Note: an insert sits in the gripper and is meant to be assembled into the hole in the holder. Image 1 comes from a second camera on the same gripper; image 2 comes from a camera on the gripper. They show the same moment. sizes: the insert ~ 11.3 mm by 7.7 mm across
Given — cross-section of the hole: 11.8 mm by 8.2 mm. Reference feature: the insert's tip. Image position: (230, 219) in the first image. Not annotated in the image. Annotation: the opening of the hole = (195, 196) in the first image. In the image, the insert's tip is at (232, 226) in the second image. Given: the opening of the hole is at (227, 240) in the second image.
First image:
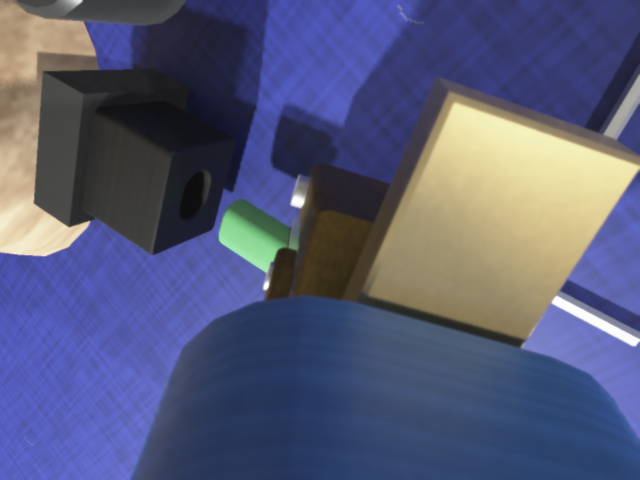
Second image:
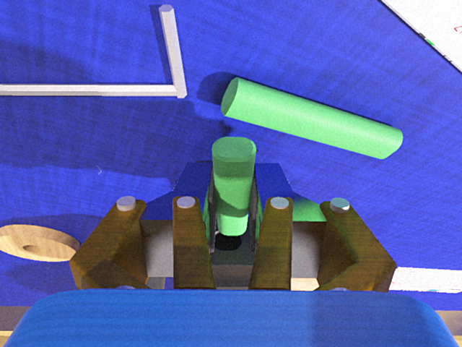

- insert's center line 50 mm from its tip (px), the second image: (233, 157)
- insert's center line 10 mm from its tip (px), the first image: (265, 242)
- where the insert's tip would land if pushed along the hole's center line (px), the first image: (200, 201)
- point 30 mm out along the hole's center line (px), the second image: (226, 207)
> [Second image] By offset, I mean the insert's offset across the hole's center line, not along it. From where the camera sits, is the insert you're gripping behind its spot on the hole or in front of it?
Behind
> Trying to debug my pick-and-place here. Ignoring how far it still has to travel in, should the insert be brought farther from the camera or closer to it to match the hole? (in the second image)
Closer
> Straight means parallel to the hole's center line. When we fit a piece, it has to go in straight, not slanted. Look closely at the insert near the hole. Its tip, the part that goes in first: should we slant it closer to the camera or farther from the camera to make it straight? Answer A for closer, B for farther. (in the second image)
A
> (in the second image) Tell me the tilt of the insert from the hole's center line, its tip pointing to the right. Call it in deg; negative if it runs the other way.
0
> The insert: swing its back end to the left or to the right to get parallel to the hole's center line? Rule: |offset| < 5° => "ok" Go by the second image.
ok
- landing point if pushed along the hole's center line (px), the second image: (232, 235)
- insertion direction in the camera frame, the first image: [-0.83, -0.48, 0.29]
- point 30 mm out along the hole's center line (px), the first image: (307, 262)
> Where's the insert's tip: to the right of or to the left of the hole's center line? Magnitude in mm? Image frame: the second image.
right, 2.1 mm
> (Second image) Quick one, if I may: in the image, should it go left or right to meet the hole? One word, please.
left
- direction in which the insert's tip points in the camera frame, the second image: [-0.01, 0.51, 0.86]
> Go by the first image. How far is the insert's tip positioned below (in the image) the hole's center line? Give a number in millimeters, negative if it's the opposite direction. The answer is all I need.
0.5
